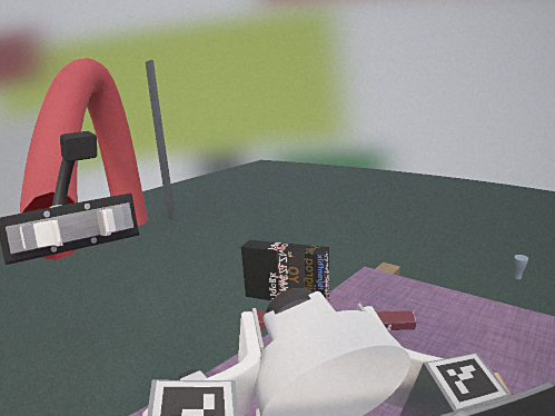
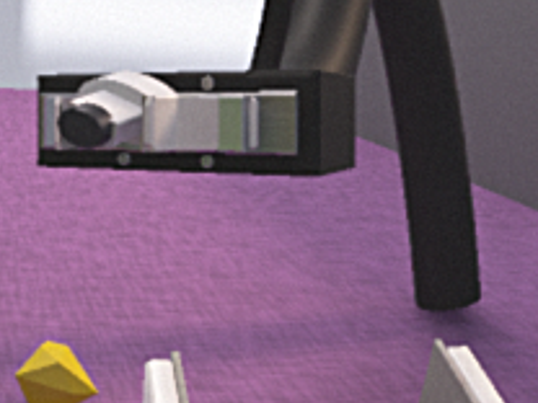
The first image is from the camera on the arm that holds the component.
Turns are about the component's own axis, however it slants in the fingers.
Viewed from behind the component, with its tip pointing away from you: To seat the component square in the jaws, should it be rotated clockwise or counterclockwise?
Clockwise
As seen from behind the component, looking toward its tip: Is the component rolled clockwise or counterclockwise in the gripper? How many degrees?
24 deg counterclockwise
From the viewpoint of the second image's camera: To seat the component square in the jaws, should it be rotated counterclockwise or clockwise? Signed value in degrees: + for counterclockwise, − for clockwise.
24
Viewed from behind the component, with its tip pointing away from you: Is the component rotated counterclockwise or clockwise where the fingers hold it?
Counterclockwise
